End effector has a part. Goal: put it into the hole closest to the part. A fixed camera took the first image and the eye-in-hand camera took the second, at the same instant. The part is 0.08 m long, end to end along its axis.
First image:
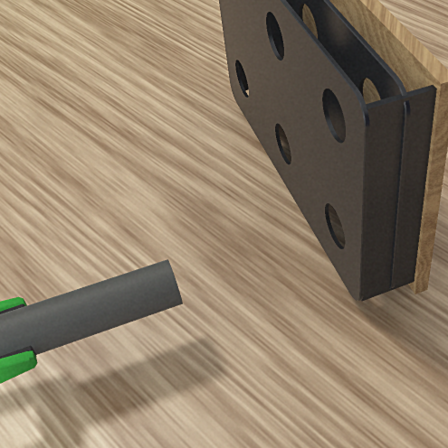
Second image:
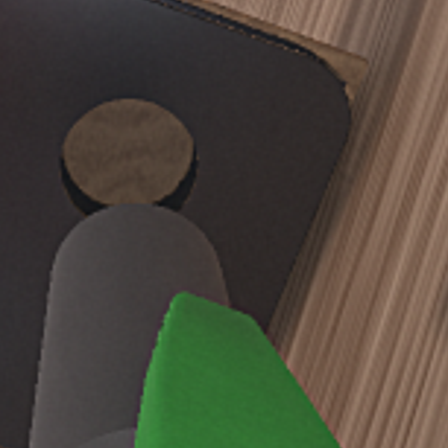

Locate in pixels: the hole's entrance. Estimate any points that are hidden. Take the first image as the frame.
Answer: [334, 226]

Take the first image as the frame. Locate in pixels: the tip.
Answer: [175, 281]

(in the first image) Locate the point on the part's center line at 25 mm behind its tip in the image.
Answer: [121, 299]

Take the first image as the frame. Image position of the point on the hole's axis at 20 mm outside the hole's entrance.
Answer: [296, 239]

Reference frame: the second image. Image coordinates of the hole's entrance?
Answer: [128, 166]

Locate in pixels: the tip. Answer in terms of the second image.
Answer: [136, 285]

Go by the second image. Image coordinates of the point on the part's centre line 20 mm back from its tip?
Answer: [139, 332]

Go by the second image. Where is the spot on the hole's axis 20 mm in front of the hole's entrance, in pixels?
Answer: [129, 190]

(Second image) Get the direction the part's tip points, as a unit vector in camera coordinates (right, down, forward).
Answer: [0.11, -0.17, 0.98]

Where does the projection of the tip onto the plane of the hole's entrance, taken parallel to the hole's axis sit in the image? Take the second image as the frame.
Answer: [129, 161]

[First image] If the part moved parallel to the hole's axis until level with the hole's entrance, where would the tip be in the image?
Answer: [335, 227]
